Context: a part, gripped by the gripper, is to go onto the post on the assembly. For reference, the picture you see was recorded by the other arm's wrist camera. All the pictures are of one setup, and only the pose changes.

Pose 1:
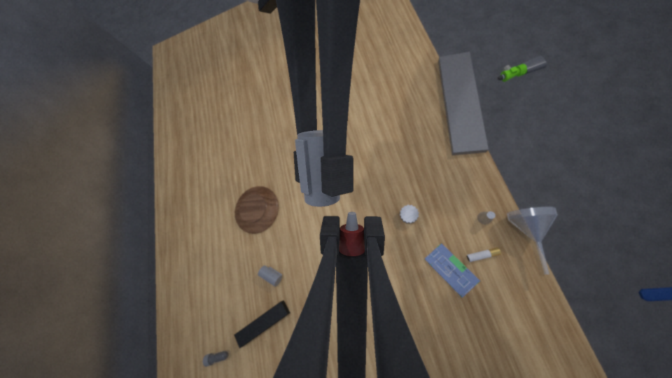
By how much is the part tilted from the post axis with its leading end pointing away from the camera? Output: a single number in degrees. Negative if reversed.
6.6

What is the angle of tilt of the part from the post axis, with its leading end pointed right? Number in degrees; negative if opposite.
2.3
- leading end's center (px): (322, 199)
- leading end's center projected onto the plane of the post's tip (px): (322, 212)
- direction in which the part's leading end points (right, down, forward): [0.06, 0.93, 0.37]
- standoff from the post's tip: 8 mm

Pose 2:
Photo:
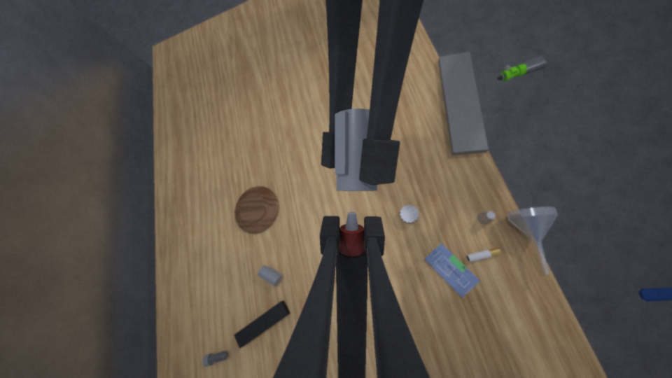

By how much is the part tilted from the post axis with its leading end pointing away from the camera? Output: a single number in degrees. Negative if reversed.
-14.4

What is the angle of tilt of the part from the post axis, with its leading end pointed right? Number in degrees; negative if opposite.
0.1
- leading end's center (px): (356, 190)
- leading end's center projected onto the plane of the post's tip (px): (356, 223)
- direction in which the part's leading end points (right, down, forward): [0.00, 1.00, 0.02]
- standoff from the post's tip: 17 mm

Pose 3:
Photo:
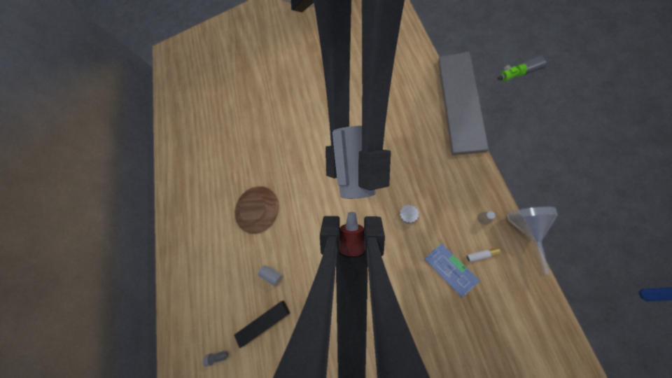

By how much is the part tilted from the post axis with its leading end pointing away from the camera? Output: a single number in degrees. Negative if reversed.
-7.7

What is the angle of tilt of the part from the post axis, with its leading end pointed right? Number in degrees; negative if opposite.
5.4
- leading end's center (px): (357, 195)
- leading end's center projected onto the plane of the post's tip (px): (357, 211)
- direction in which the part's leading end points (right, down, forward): [0.10, 0.99, 0.12]
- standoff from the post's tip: 10 mm

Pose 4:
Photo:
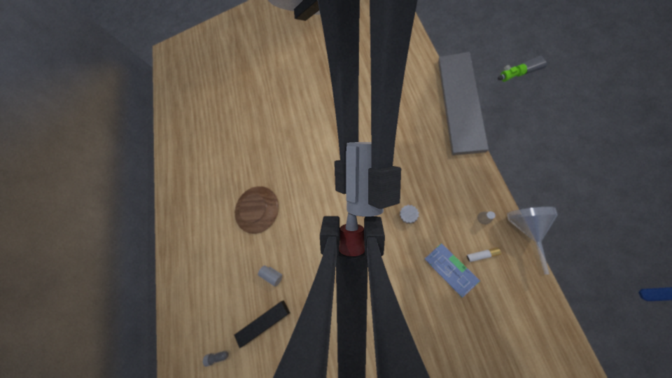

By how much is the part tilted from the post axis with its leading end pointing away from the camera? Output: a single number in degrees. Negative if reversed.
-2.1

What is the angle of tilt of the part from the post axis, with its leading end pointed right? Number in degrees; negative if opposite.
-0.3
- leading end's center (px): (364, 210)
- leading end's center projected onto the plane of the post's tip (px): (364, 214)
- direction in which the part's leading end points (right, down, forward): [0.01, 0.97, 0.23]
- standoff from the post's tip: 2 mm

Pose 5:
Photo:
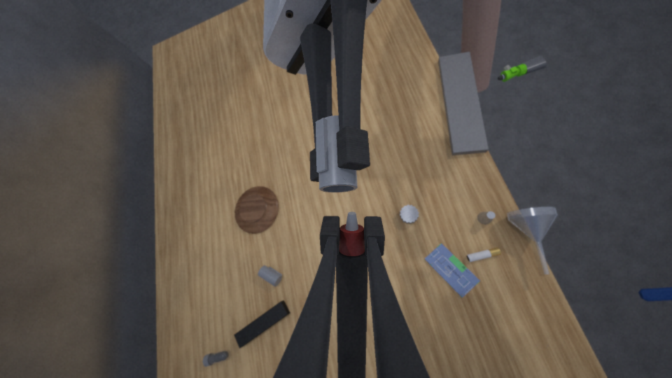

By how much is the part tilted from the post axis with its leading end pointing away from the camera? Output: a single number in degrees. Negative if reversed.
-27.2

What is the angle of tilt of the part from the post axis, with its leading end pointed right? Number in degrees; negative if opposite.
2.4
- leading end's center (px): (338, 189)
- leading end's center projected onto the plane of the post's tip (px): (338, 216)
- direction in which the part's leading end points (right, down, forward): [0.04, 0.98, -0.21]
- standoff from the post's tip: 15 mm

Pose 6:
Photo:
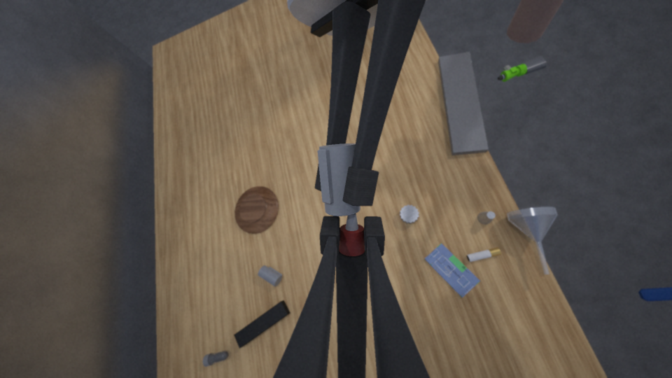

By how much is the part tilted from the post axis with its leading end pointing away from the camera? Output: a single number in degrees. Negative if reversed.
-1.9

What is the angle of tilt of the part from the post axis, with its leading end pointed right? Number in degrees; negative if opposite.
3.7
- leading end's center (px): (342, 210)
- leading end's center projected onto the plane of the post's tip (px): (342, 211)
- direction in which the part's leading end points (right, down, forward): [0.08, 0.97, 0.23]
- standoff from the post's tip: 1 mm

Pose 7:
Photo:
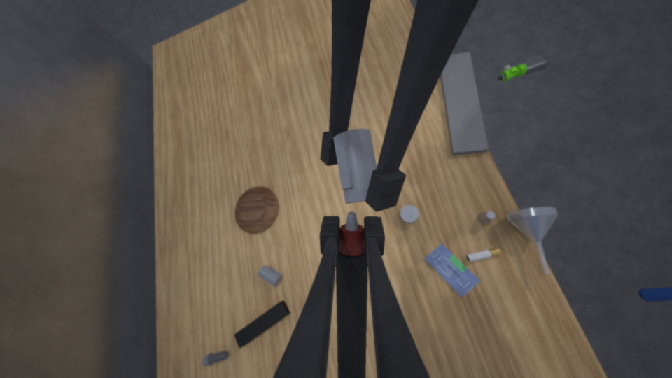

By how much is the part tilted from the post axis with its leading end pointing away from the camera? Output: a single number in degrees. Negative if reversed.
-19.0

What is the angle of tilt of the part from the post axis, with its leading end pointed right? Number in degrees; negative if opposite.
10.3
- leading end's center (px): (363, 200)
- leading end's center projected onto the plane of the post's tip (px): (363, 215)
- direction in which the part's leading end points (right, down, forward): [0.16, 0.98, -0.08]
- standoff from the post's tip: 8 mm

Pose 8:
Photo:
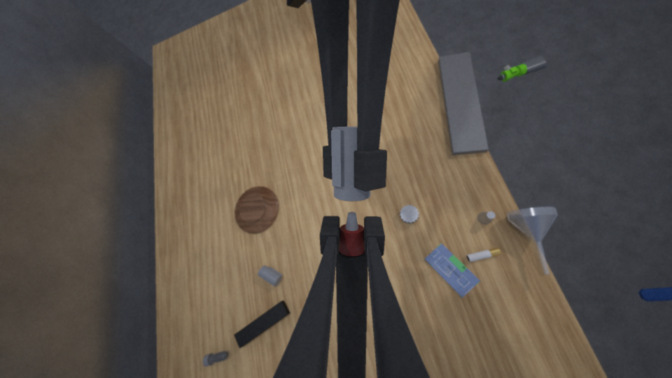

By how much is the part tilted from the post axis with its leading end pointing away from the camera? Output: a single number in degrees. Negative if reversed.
0.0

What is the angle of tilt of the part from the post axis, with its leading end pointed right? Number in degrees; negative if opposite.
0.0
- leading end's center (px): (351, 195)
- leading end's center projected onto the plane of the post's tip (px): (351, 213)
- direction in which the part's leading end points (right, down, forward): [0.02, 0.96, 0.26]
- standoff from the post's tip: 10 mm
